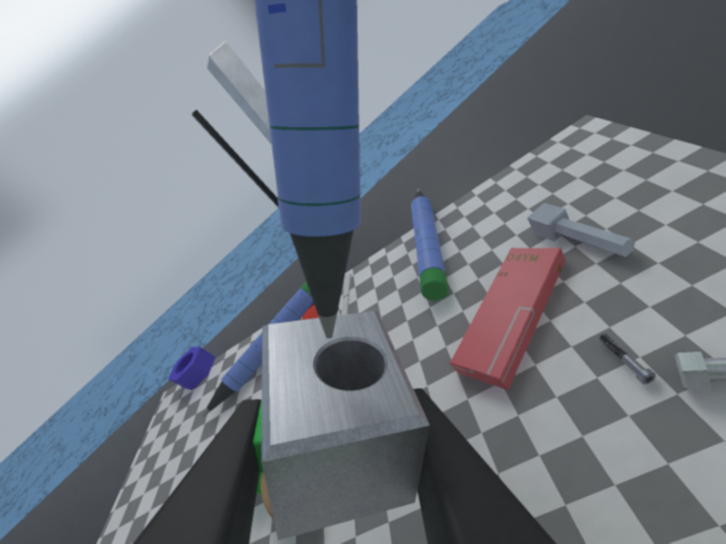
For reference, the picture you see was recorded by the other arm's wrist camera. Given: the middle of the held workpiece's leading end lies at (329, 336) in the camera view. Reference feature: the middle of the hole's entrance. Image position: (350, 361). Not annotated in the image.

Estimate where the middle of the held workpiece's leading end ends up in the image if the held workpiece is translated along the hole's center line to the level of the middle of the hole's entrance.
(330, 368)
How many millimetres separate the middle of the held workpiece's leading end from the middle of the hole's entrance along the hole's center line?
11.8 mm
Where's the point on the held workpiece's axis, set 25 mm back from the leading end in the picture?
(323, 251)
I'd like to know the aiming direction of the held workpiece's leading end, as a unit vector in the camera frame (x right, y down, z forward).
[0.00, 0.90, 0.43]
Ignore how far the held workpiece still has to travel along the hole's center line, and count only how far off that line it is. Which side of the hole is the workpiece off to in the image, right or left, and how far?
Left, 6.0 mm
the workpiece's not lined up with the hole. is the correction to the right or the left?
to the right
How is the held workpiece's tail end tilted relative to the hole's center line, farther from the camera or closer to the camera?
Farther
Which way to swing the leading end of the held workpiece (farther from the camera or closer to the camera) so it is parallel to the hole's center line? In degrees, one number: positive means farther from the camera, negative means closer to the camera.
5.1
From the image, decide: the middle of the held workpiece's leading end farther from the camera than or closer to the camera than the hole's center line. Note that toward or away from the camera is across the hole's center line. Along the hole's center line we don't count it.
Closer
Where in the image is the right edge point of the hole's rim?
(385, 360)
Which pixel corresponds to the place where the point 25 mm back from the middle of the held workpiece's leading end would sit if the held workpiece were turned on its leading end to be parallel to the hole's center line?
(326, 255)
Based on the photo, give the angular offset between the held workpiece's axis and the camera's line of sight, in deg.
54.4
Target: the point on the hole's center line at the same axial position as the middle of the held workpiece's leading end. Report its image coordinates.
(351, 330)
